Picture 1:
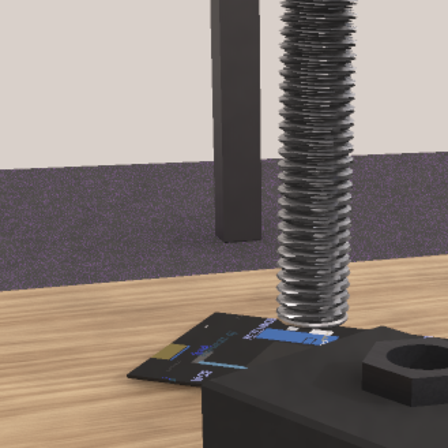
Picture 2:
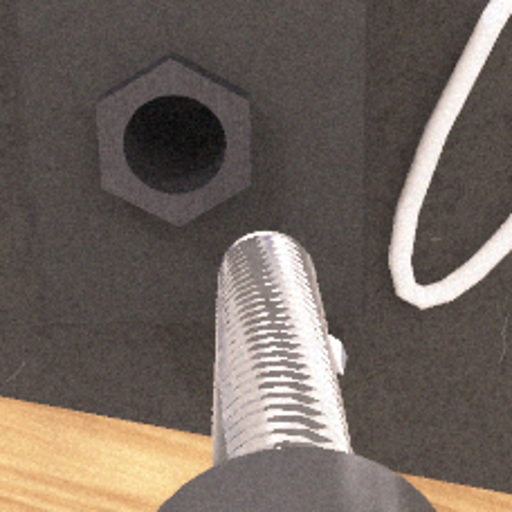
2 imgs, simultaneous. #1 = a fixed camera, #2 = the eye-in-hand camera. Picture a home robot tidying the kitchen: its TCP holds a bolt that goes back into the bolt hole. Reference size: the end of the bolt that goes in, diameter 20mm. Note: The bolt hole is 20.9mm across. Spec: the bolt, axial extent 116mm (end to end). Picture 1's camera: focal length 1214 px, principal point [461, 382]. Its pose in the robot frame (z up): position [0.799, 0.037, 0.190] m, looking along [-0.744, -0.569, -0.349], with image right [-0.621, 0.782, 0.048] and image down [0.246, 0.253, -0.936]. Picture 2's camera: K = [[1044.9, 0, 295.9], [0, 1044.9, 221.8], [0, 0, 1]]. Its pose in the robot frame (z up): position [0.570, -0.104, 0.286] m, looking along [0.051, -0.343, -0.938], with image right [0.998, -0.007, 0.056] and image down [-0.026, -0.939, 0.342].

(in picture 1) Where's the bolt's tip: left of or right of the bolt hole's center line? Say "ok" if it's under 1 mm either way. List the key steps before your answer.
Tip at [312, 318], bolt hole at [424, 356]
Gap along the axis ≈ 8.9 mm
Pushed straight in, it lands at [312, 349]
Its miss has a component of 112.0 px left
Scale that way ≈ 3.67 px/mm
Offset = 112.0 / 3.67 = 30.5 mm
Final answer: left
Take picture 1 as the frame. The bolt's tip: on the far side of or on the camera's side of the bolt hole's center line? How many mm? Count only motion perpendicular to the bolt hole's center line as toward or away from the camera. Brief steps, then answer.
Picture 1: tip at [312, 318], bolt hole at [424, 356]
Picture 2: tip at [266, 274], bolt hole at [174, 145]
Let g be the gap along the axis, d the offset away from picture 1's camera, and s the offset to the right in picture 1
s ≈ -30.5 mm
In picture 1 it looks 9.1 mm out along the axis: 0.94 g + 0.33 d + 0.02 s = 9.1
In picture 2 it looks 22.1 mm out along the axis: 0.28 g + 0.79 d - 0.55 s = 22.1
Solving: g = 9.1 mm, d = 3.5 mm
Final answer: far side, 3.5 mm
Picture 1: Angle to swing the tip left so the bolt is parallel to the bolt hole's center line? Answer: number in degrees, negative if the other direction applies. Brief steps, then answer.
Tip at [312, 318]
50 mm back along its center line: [316, 133]
If it were straight, that would be at [313, 132]
The difference has a component of 2.9 px right
At about 3.92 px/mm, that's 2.9 / 3.92 = 0.7 mm
Its back end leans asin(0.7 / 50) = 1° that way, so its tip points left
Final answer: -1
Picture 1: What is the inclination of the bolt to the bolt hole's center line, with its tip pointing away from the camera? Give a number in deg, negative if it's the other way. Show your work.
If it were straight, the bolt would be seen about 72° from end-on
It's seen about 71° from end-on
Its back end leans 72 - 71 = 1° towards the camera, so its tip points away from the camera
Final answer: +1
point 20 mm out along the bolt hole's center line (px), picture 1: [427, 286]
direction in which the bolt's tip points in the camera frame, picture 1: [-0.06, 0.93, 0.36]
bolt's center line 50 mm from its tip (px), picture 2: [276, 390]
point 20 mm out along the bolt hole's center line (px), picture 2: [169, 174]
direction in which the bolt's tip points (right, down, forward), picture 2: [-0.06, -0.32, 0.95]
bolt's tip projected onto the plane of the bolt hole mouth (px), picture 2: [264, 257]
